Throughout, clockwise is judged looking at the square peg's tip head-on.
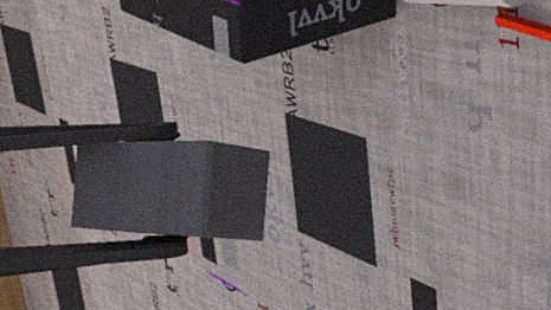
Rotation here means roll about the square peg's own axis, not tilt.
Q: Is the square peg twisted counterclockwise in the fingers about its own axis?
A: no
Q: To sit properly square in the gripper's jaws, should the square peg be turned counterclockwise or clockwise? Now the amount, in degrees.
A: counterclockwise, 13.5°
